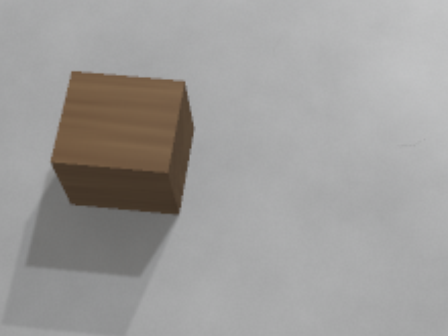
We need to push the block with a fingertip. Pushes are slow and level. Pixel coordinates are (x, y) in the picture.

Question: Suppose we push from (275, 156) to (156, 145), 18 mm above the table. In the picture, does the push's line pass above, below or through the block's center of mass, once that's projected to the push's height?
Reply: Through it

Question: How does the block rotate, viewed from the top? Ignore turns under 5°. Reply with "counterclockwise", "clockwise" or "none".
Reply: none
